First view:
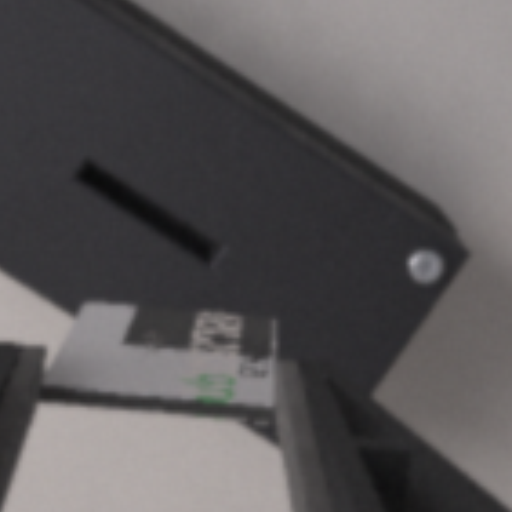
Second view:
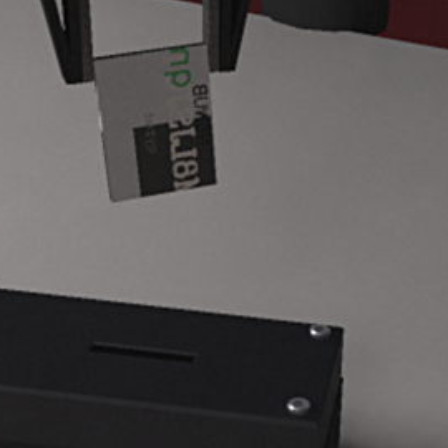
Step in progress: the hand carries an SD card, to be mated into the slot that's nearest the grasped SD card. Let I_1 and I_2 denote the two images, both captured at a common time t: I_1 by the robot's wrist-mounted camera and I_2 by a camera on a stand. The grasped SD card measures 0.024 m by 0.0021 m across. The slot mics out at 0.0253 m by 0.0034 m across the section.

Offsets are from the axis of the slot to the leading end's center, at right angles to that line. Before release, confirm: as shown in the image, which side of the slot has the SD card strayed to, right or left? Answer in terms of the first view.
Right
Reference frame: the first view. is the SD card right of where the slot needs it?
yes
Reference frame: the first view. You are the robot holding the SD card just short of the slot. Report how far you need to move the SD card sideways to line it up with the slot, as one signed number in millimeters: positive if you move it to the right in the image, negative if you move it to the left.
-6 mm
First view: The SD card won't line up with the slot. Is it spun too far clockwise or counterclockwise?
It's spun 29° too far counterclockwise.
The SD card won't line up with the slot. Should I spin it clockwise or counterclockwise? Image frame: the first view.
Spin it 29° clockwise.
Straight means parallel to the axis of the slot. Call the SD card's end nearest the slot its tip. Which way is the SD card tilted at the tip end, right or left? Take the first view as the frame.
Right
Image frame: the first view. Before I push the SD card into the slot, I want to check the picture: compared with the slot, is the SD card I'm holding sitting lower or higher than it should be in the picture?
lower
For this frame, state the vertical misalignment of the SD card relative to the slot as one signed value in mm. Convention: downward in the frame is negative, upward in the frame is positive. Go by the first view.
-4 mm
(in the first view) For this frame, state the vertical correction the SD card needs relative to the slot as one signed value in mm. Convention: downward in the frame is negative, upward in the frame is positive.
+4 mm
